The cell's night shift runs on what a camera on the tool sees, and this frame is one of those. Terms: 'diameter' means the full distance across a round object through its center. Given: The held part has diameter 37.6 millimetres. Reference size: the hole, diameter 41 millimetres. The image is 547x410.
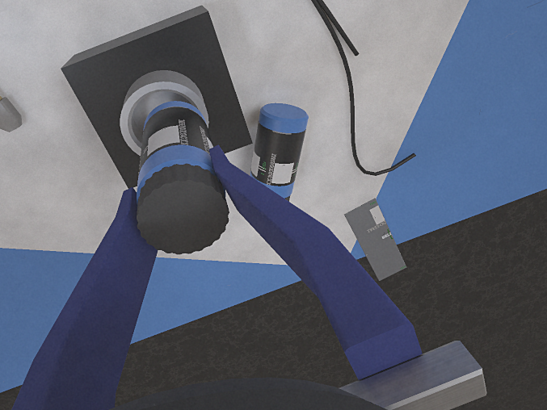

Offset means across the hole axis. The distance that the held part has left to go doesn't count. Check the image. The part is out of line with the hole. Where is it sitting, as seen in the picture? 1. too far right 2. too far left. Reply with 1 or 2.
1
